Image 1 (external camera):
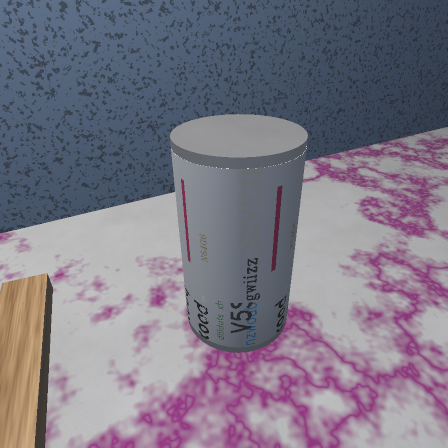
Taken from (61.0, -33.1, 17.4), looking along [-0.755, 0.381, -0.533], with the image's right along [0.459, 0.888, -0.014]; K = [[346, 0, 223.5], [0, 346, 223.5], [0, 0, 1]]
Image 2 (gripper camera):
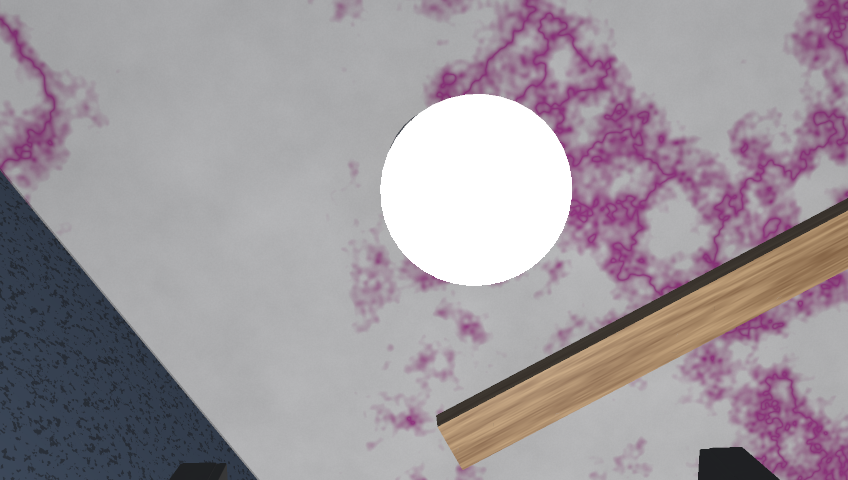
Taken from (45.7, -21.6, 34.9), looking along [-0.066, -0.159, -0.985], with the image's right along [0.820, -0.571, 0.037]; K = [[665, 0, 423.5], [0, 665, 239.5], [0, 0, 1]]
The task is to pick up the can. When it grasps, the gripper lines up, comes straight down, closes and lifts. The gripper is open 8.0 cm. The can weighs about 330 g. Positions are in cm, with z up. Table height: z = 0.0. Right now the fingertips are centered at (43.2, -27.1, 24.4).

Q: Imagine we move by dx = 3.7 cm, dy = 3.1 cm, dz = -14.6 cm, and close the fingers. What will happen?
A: It's held firmly, and lifts cleanly.

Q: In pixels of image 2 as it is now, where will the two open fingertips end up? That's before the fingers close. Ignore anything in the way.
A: (355, 161) and (567, 158)

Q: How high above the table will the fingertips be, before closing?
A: 9.8 cm

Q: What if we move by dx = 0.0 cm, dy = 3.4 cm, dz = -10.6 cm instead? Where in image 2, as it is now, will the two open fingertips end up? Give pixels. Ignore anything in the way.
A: (247, 229) and (498, 225)

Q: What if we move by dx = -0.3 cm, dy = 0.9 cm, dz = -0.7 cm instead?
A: (191, 436) and (637, 423)
